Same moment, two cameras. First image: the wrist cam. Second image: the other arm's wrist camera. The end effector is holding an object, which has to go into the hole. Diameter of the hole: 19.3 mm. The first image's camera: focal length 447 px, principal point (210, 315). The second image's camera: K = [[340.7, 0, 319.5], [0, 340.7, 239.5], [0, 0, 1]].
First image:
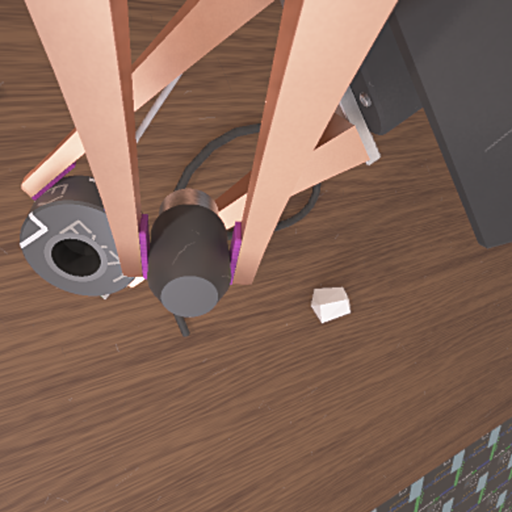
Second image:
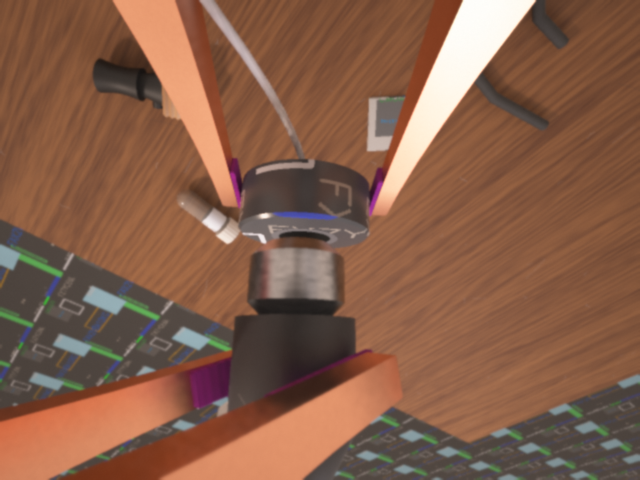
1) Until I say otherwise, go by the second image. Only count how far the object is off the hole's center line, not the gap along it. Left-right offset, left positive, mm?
2 mm
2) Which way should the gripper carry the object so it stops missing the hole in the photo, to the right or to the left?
It should carry it to the right.
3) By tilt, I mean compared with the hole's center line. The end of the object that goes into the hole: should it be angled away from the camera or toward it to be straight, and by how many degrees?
Toward the camera, 2°
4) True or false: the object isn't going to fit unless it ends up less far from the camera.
False
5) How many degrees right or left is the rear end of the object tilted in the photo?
2° right.
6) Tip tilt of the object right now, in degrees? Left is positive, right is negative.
+2°
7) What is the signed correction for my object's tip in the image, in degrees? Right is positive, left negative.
2°
